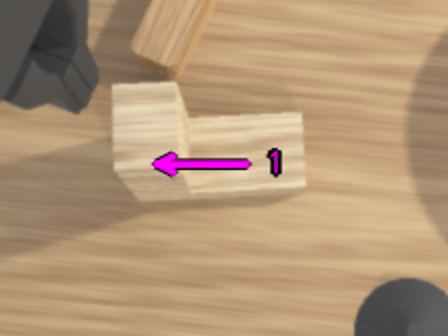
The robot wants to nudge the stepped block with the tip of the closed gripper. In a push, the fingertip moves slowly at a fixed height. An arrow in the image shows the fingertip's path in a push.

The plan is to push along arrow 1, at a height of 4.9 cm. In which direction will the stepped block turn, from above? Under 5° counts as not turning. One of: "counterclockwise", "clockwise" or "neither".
clockwise

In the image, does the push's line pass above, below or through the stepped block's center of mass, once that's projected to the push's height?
Below it

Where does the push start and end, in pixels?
From (246, 163) to (157, 164)
